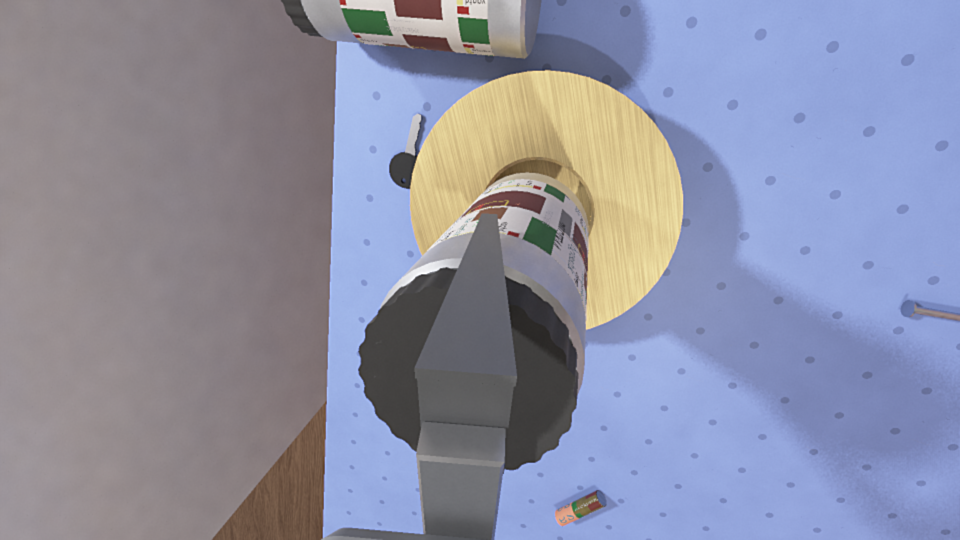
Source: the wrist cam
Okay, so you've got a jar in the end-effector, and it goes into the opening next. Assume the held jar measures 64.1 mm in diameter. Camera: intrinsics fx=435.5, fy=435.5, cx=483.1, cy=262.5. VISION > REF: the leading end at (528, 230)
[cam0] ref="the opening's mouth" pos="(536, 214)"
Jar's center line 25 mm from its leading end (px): (521, 246)
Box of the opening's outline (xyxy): [484, 160, 590, 263]
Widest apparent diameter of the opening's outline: 107 px
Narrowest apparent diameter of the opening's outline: 102 px
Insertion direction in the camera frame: [0.23, -0.38, 0.90]
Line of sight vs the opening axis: 18 degrees
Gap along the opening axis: 32 mm
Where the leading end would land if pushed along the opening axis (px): (535, 214)
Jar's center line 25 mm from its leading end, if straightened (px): (521, 246)
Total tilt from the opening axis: 0 degrees
